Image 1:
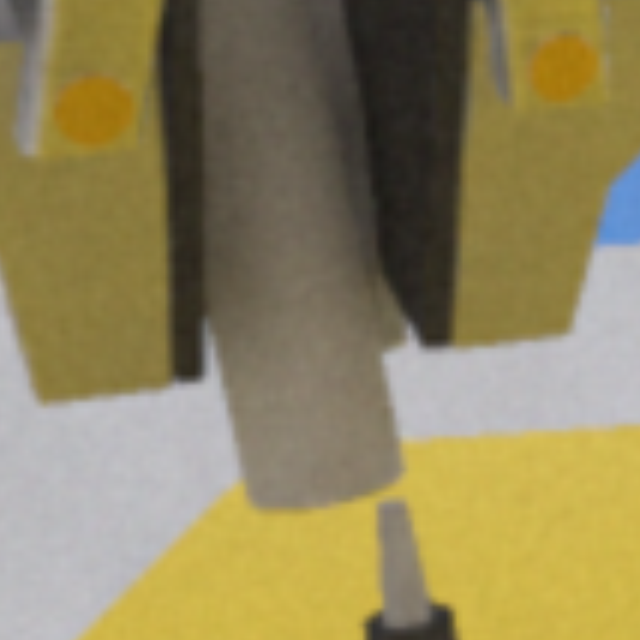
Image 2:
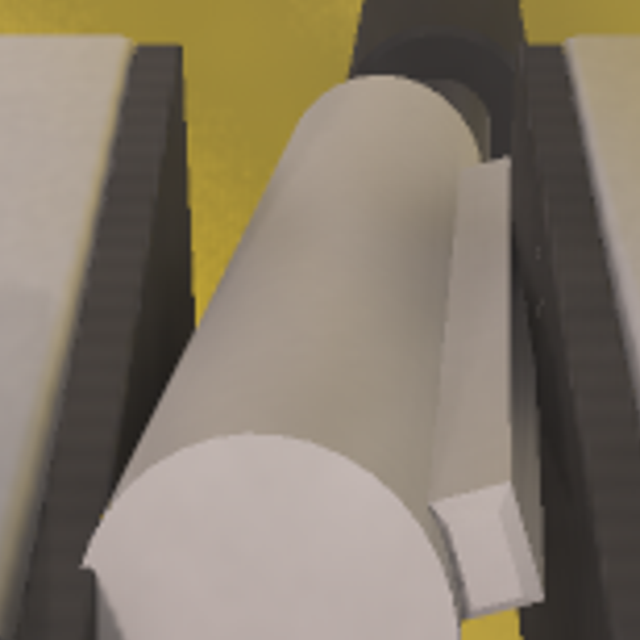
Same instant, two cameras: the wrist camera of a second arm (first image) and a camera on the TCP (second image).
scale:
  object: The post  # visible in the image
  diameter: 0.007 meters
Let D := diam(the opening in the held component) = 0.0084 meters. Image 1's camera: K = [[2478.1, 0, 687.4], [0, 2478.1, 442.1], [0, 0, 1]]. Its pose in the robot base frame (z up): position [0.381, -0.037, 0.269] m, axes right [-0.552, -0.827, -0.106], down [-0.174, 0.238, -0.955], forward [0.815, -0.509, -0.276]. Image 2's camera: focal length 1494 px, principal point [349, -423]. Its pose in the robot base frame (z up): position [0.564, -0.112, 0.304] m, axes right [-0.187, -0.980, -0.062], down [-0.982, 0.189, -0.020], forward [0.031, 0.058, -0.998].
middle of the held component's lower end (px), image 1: [327, 489]
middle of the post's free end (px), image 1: [391, 503]
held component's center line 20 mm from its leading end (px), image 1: [267, 206]
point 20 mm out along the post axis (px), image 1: [349, 214]
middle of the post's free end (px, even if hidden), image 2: [440, 259]
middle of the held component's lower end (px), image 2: [383, 176]
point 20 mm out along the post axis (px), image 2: [439, 464]
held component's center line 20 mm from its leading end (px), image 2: [344, 325]
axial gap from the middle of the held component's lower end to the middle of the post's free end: 0.5 mm
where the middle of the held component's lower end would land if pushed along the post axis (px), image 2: [383, 172]
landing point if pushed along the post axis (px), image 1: [328, 496]

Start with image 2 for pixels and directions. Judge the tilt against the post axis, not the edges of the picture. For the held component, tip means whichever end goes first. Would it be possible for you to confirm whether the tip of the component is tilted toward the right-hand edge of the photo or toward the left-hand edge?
It is tilted toward the right-hand edge.

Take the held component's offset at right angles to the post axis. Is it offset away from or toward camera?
Toward

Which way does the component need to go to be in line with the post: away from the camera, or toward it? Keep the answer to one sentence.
It needs to go away from the camera.

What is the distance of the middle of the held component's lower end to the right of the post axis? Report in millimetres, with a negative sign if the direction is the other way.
-3.4

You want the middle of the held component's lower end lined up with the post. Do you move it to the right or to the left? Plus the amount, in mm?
right, 3.4 mm

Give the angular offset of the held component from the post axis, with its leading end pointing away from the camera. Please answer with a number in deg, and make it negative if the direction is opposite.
3

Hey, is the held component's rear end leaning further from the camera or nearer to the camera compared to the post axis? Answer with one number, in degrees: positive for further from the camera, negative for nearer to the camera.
-3

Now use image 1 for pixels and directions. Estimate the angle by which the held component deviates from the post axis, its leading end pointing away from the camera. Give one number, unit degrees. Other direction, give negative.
-3

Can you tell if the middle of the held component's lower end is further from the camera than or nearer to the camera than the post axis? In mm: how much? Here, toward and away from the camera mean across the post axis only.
further, 3.9 mm

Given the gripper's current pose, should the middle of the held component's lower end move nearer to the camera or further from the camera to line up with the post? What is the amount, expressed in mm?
nearer, 3.9 mm
